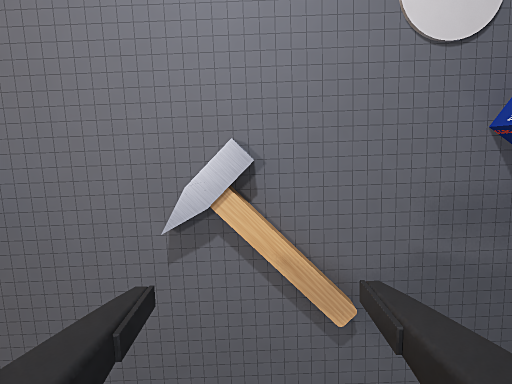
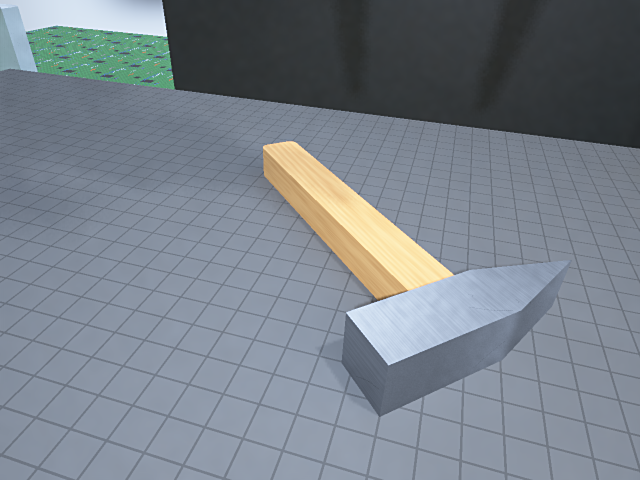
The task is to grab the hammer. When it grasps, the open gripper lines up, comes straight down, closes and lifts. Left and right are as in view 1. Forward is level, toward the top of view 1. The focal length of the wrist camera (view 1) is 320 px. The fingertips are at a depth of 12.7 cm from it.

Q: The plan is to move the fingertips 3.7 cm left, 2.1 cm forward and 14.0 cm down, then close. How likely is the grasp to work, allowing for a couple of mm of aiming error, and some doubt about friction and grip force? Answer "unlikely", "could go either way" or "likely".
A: likely

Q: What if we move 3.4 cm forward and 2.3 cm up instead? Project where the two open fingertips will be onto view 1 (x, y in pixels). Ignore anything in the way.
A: [128, 224] and [387, 218]

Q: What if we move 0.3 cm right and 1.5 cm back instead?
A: [164, 329] and [364, 324]

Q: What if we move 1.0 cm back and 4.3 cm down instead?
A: [180, 275] and [332, 271]
